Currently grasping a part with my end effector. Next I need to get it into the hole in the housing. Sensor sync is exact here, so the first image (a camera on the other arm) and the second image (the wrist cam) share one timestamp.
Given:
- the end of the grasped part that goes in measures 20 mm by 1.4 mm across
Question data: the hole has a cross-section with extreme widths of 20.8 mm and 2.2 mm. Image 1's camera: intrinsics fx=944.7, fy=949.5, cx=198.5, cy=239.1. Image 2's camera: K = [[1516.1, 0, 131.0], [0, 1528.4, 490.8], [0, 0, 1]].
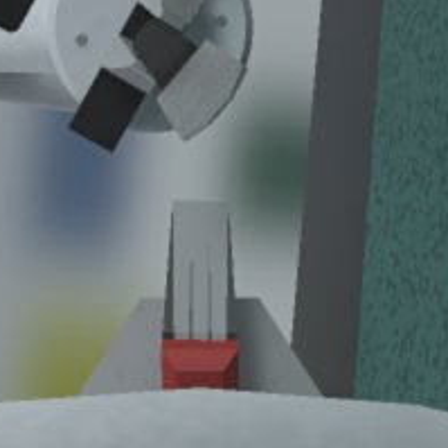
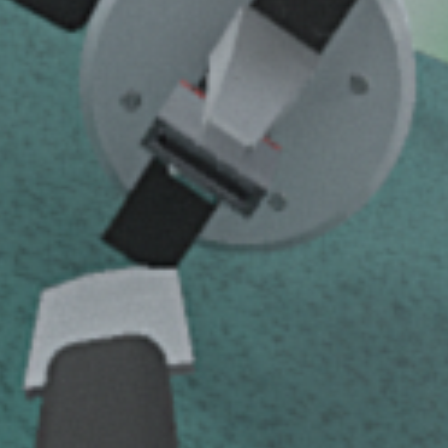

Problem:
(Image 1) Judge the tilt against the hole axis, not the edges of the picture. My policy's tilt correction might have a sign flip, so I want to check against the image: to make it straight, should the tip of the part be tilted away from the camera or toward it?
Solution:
The tip should be tilted away from the camera.
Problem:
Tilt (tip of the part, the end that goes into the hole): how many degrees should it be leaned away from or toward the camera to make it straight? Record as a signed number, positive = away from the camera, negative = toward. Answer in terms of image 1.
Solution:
5°
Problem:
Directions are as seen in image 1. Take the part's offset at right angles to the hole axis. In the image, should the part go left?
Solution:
Yes
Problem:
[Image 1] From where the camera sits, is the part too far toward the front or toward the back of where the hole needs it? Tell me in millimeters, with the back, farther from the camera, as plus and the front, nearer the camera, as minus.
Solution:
-5.3 mm
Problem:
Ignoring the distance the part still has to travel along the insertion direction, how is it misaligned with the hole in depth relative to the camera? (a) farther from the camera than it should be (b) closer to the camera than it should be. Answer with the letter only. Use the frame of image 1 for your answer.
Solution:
b
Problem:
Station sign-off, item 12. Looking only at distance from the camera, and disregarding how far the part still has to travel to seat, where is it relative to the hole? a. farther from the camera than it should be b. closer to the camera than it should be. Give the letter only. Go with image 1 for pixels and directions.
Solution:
b
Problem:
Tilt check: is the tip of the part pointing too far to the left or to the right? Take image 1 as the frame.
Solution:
right
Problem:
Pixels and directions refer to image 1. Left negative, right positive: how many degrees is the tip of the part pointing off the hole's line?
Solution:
9°
